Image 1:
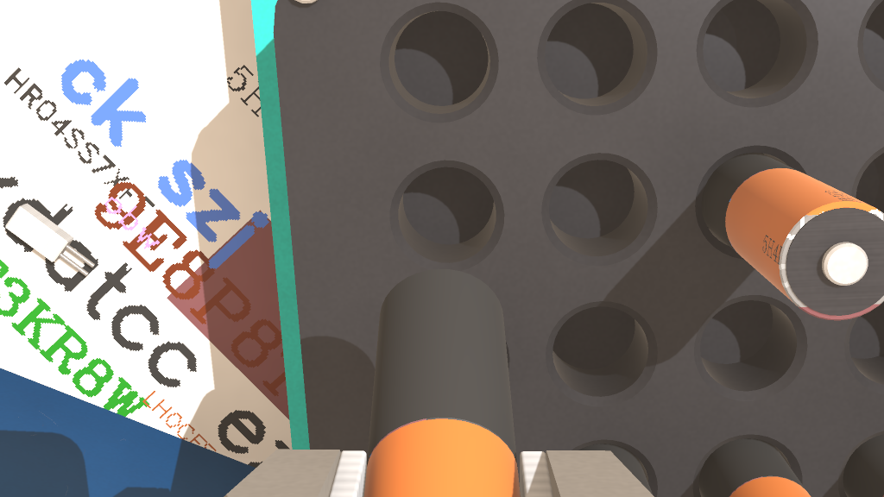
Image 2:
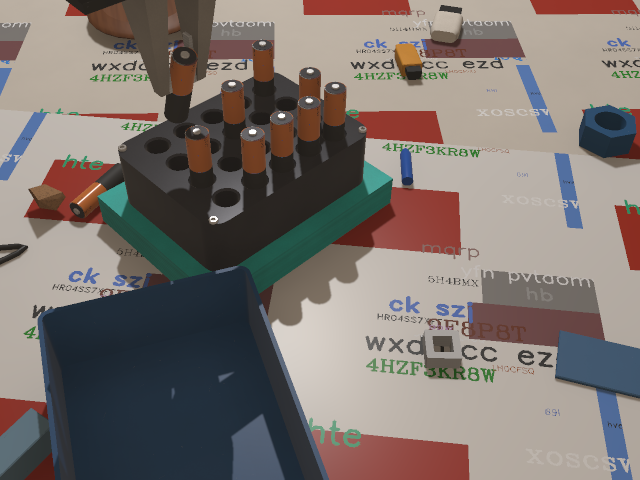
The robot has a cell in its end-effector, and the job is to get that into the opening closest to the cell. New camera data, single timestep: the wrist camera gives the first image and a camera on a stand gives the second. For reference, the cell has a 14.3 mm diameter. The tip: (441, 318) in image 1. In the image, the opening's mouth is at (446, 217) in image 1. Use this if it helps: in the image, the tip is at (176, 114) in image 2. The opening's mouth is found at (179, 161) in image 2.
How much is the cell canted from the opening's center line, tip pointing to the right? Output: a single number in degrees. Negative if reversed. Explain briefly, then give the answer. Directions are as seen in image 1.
Tip at (441, 318)
20 mm back along its center line: (441, 438)
If it were straight, that would be at (436, 381)
The difference has a component of 4.9 px to the right
At about 10.28 px/mm, that's 4.9 / 10.28 = 0.5 mm
Its tail end leans asin(0.5 / 20) = 1° that way, so its tip points to the left
Answer: -1

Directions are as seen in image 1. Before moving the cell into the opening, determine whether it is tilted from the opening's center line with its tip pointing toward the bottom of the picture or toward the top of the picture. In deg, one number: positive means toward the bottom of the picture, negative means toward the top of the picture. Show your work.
Tip at (441, 318)
20 mm back along its center line: (441, 438)
If it were straight, that would be at (436, 381)
The difference has a component of 60.9 px toward the bottom of the picture
At about 9.61 px/mm, that's 60.9 / 9.61 = 6.3 mm
Its tail end leans asin(6.3 / 20) = 18° that way, so its tip points toward the top of the picture
Answer: -18

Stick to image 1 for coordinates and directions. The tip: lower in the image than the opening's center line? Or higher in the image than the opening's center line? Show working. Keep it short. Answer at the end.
Tip at (441, 318), opening at (446, 217)
Gap along the axis ≈ 39.0 mm
Pushed straight in, it lands at (447, 242)
Its miss has a component of 25.1 px toward the bottom of the picture
Scale that way ≈ 6.37 px/mm
Offset = 25.1 / 6.37 = 3.9 mm
Answer: Lower
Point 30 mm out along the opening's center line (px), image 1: (442, 266)
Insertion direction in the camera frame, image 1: [0.03, -0.23, 0.97]
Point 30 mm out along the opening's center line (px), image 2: (174, 123)
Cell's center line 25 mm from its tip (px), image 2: (180, 86)
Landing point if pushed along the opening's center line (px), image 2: (183, 164)

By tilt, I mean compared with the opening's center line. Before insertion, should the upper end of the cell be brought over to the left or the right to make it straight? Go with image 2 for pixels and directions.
left

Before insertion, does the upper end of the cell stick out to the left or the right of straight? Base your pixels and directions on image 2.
right

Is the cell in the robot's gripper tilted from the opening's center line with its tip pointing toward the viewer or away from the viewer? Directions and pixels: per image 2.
Away

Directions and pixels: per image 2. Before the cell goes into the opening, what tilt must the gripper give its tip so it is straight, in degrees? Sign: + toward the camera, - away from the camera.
+16°
